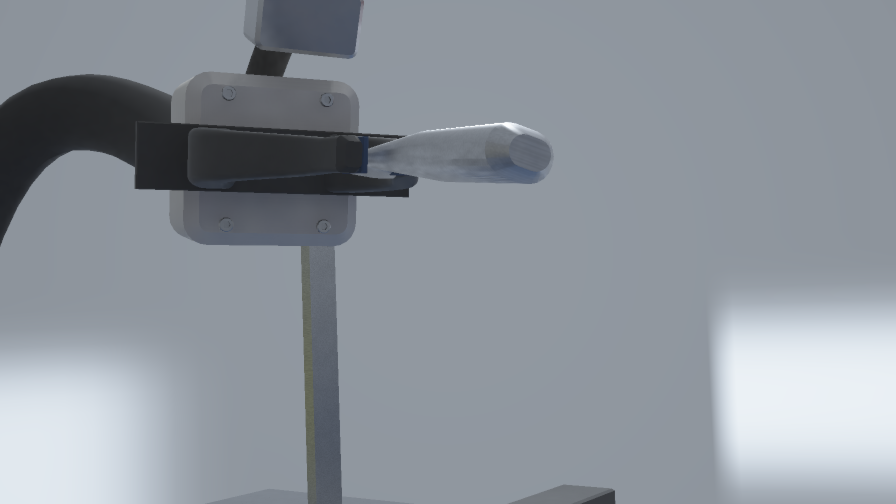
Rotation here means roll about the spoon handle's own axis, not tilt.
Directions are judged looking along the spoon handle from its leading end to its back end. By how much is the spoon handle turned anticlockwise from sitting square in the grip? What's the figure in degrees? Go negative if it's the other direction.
-15
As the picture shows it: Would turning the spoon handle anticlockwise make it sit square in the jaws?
yes
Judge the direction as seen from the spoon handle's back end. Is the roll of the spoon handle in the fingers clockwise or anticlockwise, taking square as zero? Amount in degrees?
15° anticlockwise
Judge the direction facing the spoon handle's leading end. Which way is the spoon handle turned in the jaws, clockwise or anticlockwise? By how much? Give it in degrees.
15° clockwise
